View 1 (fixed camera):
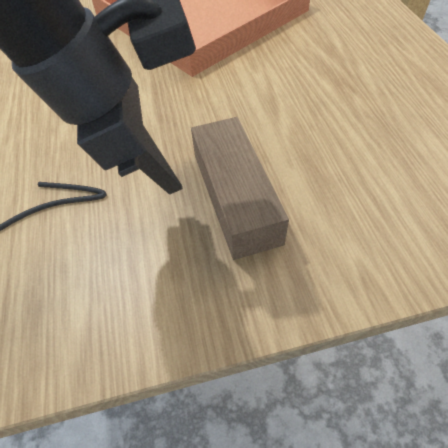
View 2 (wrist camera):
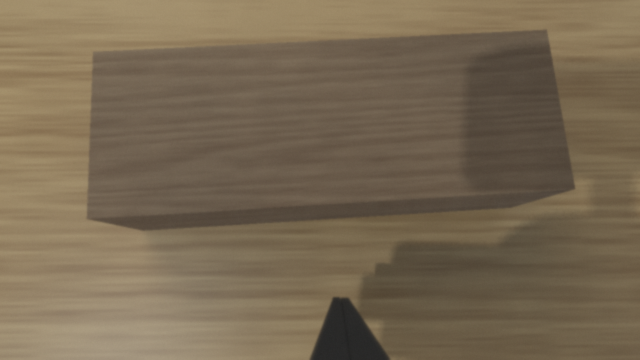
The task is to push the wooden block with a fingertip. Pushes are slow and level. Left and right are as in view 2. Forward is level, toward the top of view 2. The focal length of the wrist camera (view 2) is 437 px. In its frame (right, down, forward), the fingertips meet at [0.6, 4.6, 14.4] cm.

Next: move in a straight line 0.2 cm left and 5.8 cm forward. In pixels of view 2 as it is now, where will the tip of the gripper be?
[333, 148]

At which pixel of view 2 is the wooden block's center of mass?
[326, 139]

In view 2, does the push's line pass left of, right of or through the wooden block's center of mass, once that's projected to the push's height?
Through it

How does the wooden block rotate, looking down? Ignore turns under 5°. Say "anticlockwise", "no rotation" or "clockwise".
no rotation

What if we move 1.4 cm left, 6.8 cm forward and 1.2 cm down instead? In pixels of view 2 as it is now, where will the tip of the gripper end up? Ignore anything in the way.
[300, 130]

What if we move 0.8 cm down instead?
[338, 316]

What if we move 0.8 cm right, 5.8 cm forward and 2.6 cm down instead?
[353, 164]

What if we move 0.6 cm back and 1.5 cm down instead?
[337, 332]

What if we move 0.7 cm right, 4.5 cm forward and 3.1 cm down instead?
[349, 197]

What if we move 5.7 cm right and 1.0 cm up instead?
[524, 322]

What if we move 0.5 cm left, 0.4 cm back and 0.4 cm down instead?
[325, 329]
